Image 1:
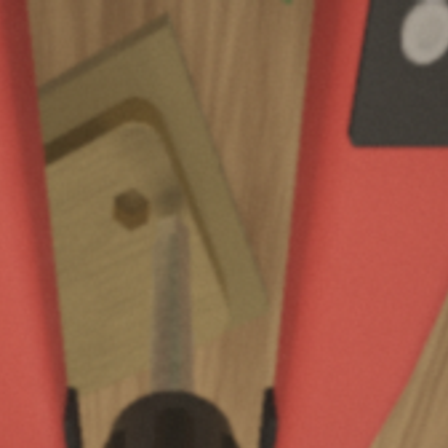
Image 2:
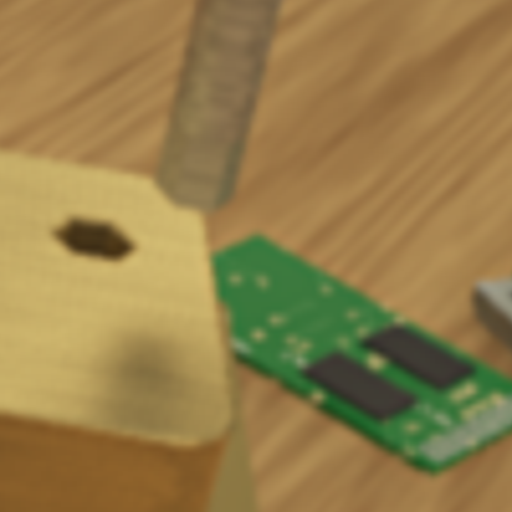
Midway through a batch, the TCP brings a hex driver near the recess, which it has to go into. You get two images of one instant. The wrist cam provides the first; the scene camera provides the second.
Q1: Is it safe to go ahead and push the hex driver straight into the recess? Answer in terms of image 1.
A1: Not yet. Swing the hex driver's back end 3° towards the camera, pivoting on its tip. Turn it 4° counterclockwise, as seen from its back end. Shift the hex driver 10.2 mm left and 0.9 mm towards the camera. Then push it straight in.
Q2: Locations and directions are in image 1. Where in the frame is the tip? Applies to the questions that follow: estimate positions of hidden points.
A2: x=171, y=233
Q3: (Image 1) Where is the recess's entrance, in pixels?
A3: x=131, y=211
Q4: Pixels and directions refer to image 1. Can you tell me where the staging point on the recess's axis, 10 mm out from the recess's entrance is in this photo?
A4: x=130, y=227
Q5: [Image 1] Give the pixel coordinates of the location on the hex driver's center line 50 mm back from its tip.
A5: x=171, y=343
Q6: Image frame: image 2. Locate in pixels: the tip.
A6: x=192, y=195
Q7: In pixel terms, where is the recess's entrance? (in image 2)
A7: x=94, y=237
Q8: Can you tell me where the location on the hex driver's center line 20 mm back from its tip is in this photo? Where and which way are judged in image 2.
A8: x=228, y=45
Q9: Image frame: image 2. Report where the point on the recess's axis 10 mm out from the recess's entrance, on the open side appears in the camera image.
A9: x=113, y=164
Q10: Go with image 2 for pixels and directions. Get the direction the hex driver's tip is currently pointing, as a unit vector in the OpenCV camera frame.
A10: [-0.13, 0.87, 0.48]
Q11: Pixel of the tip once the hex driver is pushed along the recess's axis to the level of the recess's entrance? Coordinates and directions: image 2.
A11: x=170, y=274
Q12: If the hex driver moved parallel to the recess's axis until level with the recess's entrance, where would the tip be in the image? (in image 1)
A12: x=170, y=216
